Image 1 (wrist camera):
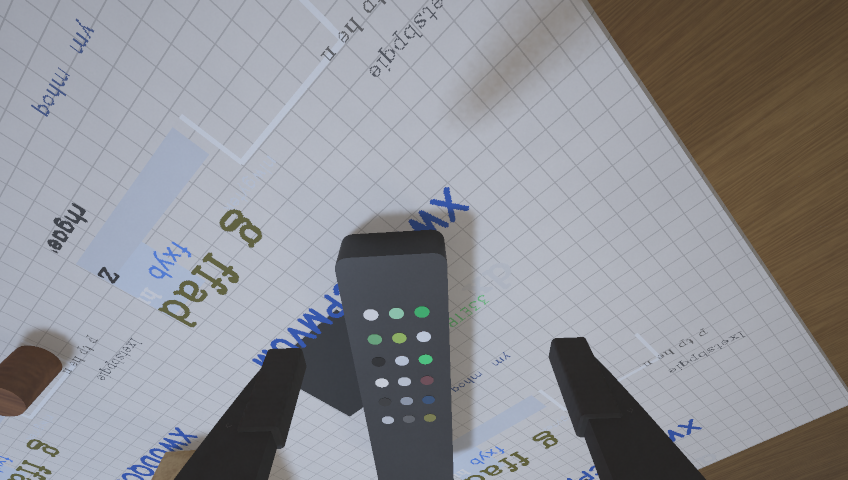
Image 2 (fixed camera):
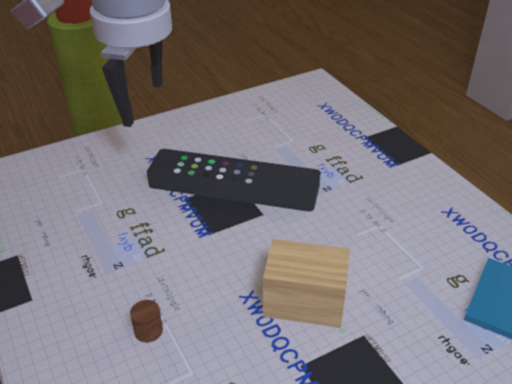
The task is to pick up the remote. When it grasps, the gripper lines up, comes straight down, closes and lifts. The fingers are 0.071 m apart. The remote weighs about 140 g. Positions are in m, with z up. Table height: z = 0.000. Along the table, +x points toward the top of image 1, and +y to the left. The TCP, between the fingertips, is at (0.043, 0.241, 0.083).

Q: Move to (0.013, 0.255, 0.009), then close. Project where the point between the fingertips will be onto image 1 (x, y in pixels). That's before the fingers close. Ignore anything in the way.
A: (393, 280)

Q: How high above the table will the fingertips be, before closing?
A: 0.009 m

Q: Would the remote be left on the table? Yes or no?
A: No

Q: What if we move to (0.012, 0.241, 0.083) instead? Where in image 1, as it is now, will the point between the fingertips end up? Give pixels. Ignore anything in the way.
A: (426, 418)

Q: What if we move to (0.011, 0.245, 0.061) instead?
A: (413, 369)
